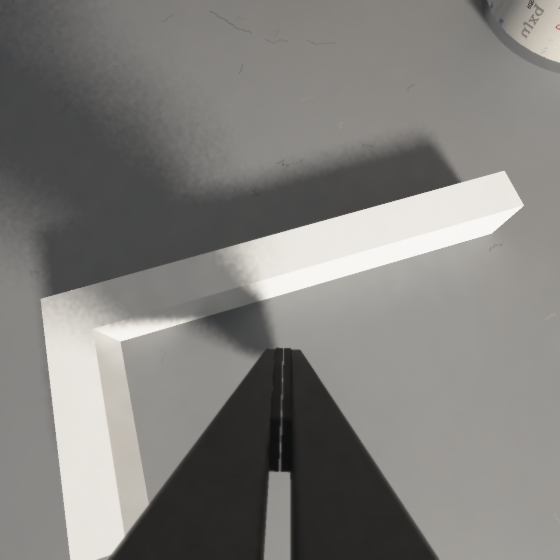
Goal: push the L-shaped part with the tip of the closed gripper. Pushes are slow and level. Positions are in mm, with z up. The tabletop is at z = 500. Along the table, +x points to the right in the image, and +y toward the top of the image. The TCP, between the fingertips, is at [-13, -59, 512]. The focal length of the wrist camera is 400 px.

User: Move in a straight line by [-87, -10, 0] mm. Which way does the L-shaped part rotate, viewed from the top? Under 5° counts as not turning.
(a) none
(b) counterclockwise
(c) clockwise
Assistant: c

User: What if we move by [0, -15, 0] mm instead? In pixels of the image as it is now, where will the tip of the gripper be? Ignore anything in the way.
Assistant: [282, 417]
